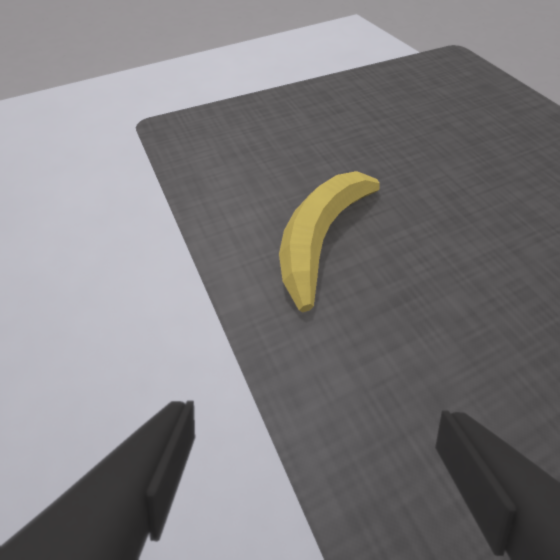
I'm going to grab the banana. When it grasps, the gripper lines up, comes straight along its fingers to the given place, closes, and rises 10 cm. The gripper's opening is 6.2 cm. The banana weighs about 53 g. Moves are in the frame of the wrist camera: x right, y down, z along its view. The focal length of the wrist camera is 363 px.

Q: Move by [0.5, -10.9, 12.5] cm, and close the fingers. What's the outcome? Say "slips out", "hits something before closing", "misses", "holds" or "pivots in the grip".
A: misses
